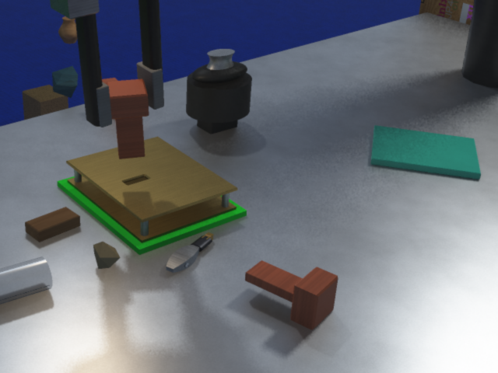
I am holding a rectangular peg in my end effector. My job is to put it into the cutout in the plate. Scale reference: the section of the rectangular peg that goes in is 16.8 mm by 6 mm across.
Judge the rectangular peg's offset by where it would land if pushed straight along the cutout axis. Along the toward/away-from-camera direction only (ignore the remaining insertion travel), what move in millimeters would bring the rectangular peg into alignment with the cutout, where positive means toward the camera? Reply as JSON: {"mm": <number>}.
{"mm": -3.0}
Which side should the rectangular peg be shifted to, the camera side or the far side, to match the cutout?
The far side, 3.0 mm.
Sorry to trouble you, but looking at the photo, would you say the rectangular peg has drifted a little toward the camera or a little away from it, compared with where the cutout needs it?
toward
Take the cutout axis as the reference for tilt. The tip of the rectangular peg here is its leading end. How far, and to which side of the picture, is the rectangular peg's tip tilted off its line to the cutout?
4° to the right
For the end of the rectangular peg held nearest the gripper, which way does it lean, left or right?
left
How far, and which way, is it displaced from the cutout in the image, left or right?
2.9 mm left
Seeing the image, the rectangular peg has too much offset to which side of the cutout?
The left
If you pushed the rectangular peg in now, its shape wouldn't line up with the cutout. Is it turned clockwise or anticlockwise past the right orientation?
It's turned clockwise past it.
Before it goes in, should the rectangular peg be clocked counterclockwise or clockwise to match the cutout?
counterclockwise
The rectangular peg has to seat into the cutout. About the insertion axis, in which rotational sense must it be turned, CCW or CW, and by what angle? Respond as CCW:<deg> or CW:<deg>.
CCW:27
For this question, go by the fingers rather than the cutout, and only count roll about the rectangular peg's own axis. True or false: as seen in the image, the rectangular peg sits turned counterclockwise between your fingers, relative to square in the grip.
False
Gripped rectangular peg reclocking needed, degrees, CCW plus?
+27°
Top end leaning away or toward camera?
toward
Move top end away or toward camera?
away
